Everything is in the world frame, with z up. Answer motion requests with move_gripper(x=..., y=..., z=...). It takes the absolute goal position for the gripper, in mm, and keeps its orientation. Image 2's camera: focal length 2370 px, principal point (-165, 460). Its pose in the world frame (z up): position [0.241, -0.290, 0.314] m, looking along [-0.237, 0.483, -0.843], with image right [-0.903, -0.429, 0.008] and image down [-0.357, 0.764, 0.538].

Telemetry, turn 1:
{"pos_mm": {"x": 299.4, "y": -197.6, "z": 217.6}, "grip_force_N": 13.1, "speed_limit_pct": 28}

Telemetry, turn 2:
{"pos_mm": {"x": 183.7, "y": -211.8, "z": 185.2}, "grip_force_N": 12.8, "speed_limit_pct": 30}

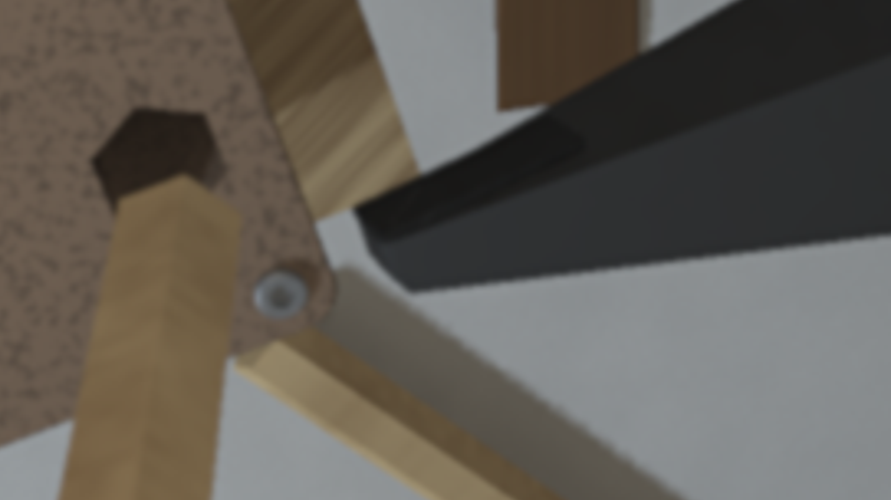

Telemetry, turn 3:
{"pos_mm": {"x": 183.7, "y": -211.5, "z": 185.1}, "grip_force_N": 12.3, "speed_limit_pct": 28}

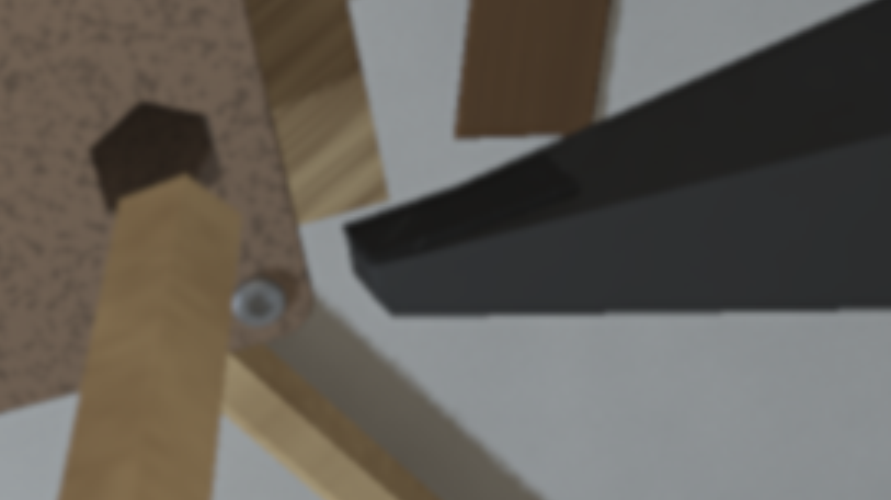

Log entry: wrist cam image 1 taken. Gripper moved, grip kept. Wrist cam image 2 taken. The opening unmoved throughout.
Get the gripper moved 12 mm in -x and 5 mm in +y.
move_gripper(x=171.7, y=-206.5, z=185.1)
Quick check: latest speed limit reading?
28%
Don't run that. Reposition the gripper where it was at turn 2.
move_gripper(x=183.7, y=-211.8, z=185.2)
